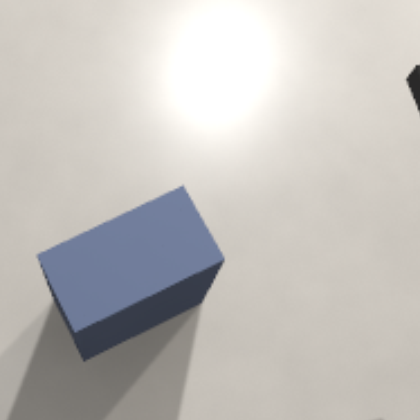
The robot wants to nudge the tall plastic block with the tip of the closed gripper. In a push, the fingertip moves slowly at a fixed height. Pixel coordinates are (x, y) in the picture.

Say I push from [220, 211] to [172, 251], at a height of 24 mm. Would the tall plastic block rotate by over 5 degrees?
No
